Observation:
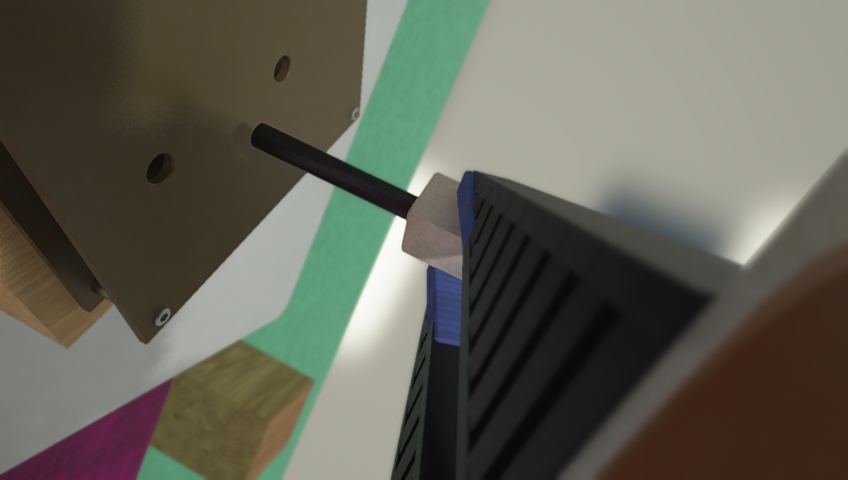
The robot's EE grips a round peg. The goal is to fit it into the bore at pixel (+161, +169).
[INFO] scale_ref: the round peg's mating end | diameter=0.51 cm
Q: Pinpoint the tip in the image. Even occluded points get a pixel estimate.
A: (259, 135)
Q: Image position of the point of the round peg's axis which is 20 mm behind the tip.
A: (346, 177)
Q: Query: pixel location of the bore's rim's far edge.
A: (171, 172)
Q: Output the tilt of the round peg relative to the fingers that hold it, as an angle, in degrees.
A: 67.7
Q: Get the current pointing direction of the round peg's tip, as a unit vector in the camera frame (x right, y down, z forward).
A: [-0.89, -0.43, 0.13]
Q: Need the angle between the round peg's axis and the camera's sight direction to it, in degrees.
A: 60.8
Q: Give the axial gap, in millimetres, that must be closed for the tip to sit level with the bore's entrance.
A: 8.3 mm
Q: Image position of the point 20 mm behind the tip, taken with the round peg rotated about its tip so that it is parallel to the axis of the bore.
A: (346, 177)
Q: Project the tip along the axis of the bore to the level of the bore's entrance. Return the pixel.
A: (224, 118)
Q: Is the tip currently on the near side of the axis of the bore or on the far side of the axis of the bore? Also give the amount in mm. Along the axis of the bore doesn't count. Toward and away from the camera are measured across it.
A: 9.8 mm to the far side
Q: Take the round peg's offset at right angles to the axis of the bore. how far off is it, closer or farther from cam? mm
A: farther, 9.8 mm
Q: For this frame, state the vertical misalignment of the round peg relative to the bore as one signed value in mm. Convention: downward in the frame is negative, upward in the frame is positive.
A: +14.0 mm
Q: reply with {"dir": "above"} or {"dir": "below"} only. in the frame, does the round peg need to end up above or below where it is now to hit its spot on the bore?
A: {"dir": "below"}
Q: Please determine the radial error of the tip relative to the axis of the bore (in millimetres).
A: 17.1
